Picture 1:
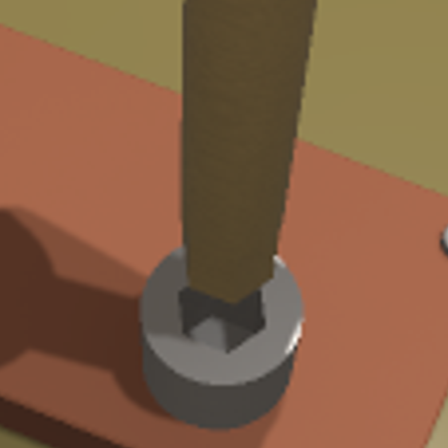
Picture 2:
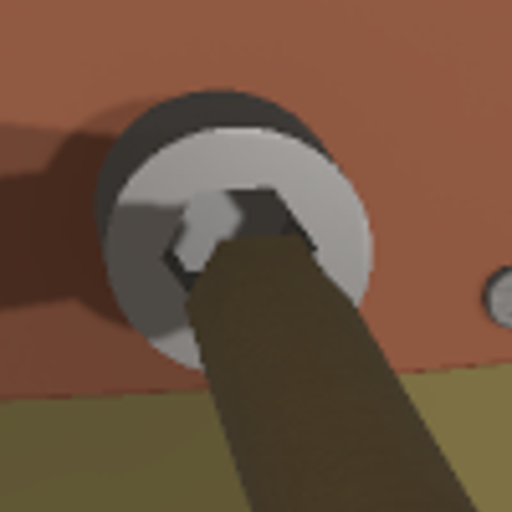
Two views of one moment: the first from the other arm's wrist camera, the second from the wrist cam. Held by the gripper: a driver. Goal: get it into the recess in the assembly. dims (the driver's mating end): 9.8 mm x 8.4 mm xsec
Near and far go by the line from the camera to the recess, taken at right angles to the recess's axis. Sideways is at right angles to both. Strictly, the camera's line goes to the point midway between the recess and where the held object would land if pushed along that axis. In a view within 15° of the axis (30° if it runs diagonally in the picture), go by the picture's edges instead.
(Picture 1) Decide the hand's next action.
It's lined up and straight, so push it straight in.
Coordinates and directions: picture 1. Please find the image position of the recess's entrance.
(221, 309)
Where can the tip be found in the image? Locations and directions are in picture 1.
(227, 263)
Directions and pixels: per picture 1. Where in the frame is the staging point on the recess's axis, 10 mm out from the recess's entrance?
(226, 264)
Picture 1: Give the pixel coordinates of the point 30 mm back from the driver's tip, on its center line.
(243, 77)
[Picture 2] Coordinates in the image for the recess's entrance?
(239, 253)
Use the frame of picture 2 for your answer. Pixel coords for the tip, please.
(262, 297)
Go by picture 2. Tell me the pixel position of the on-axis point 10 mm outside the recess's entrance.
(257, 293)
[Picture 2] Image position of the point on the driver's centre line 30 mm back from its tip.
(333, 455)
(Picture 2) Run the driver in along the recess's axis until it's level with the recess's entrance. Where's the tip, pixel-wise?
(242, 254)
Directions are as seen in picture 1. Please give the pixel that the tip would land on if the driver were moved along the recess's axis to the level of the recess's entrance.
(223, 311)
